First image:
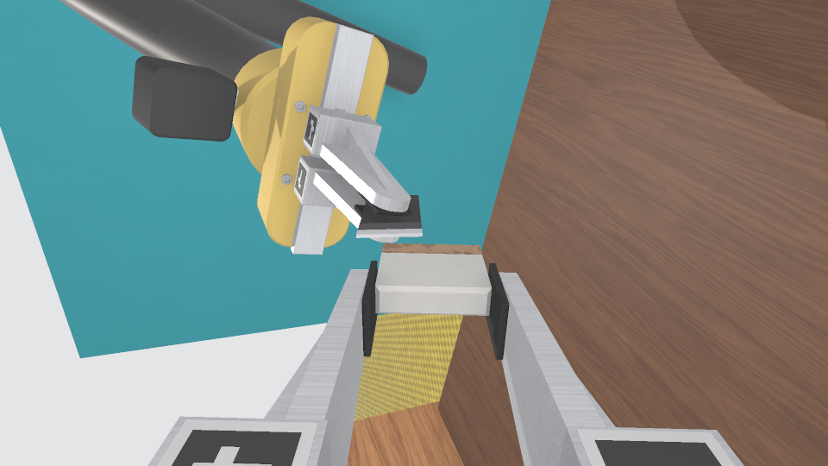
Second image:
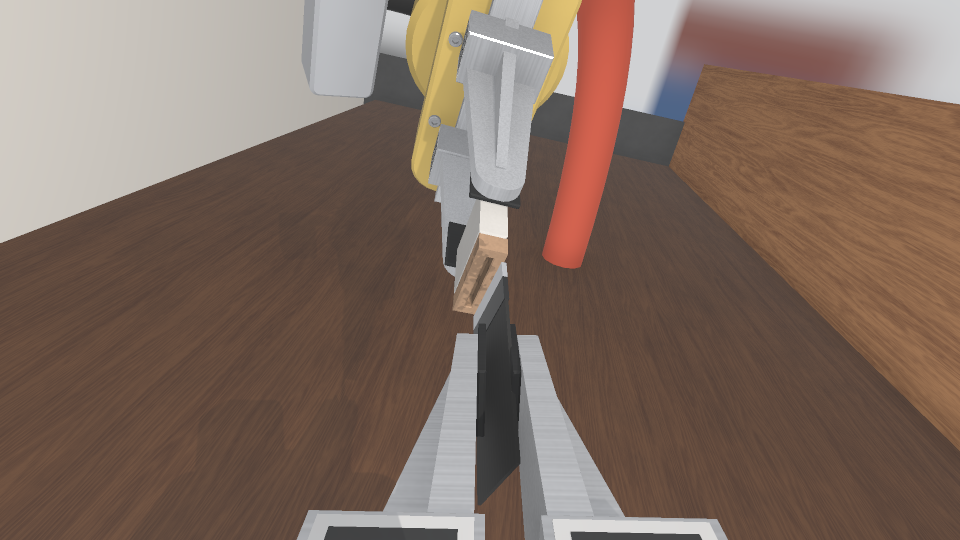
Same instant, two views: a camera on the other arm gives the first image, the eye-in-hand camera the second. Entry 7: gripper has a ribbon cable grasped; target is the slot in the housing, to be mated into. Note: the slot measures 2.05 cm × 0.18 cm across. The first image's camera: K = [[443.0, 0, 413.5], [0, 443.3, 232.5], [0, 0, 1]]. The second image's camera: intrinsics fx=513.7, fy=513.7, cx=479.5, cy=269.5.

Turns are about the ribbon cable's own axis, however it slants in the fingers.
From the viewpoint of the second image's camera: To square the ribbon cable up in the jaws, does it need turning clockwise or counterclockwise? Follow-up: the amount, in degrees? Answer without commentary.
17.2 degrees counterclockwise
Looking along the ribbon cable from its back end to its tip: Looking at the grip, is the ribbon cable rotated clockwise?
yes
